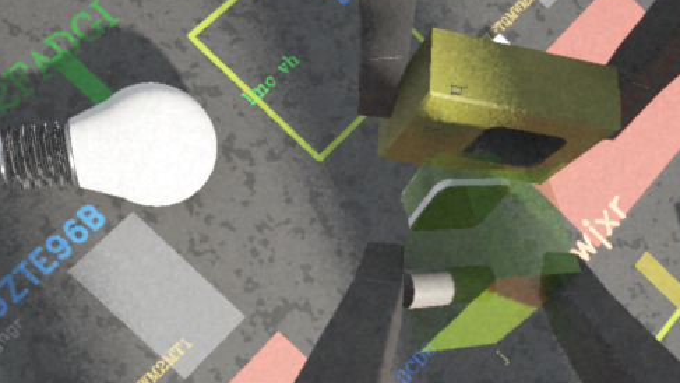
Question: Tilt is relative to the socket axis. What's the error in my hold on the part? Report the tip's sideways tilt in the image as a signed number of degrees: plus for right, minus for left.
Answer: -19.0°
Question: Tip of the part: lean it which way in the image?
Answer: Right
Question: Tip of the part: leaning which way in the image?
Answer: Left
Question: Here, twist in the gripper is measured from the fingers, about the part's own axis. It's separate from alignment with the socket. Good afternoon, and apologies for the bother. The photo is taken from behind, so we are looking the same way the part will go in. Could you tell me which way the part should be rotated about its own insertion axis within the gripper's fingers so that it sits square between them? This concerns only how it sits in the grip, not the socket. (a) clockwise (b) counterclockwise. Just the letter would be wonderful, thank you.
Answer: b
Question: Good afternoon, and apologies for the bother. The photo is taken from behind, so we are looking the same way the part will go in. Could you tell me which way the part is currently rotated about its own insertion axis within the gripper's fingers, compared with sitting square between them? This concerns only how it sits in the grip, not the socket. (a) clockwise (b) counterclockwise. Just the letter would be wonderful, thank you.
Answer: a
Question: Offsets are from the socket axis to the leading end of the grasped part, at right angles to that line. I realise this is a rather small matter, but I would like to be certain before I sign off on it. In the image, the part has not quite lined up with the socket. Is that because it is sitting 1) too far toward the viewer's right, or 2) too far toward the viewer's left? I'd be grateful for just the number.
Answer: 2
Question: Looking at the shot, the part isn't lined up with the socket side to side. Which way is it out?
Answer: Left
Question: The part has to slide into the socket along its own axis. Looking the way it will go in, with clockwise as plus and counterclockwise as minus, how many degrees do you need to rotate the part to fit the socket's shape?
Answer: -7.4°
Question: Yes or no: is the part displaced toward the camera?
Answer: Yes
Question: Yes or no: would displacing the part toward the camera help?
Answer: No
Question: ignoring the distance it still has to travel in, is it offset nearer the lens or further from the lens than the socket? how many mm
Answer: nearer the lens, 6.6 mm
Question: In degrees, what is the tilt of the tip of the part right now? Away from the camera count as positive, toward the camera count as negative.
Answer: +7.7°
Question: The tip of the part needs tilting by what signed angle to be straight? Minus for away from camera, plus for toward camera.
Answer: +7.7°
